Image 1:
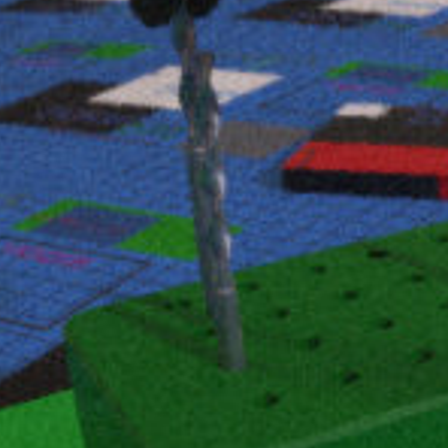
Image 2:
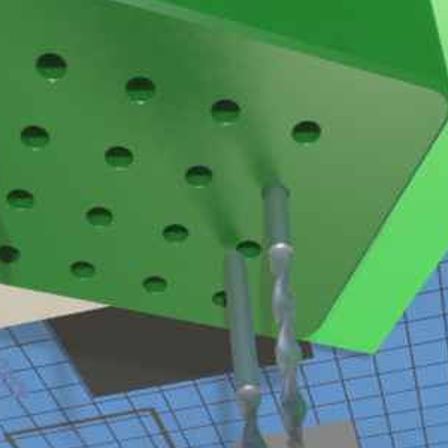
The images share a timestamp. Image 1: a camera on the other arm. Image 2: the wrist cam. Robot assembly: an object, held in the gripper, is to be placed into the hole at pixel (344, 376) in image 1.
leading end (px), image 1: (218, 314)
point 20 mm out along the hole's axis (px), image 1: (335, 235)
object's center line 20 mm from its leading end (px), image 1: (201, 184)
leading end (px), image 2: (233, 257)
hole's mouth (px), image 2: (225, 112)
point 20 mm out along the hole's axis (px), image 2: (230, 221)
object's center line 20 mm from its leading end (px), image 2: (245, 361)
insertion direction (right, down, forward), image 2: [-0.03, -0.84, 0.55]
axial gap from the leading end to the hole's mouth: 2.3 mm
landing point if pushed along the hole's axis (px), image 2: (233, 246)
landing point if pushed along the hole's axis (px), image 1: (219, 328)
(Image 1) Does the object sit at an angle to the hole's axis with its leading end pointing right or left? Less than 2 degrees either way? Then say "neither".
neither
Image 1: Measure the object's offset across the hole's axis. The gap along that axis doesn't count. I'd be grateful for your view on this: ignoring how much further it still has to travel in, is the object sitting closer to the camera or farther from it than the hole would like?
farther
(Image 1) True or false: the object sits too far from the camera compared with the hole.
True
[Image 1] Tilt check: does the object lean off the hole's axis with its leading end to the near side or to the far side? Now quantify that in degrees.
2.4 degrees to the far side
